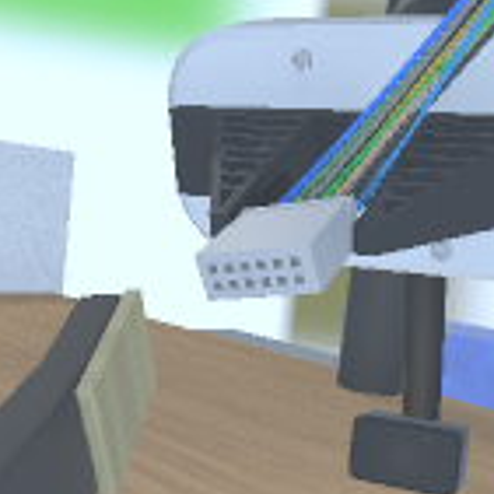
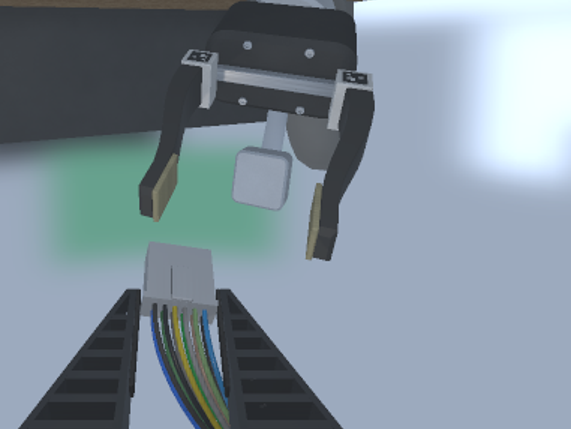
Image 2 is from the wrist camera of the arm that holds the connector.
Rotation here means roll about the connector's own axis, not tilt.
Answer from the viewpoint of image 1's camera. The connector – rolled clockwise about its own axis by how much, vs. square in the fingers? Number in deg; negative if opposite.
-11

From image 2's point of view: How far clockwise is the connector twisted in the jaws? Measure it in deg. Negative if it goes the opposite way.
11

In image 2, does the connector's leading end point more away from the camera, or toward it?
Away

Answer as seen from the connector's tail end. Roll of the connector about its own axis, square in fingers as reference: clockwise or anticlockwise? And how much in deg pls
11° clockwise

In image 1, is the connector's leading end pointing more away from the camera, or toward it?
Toward
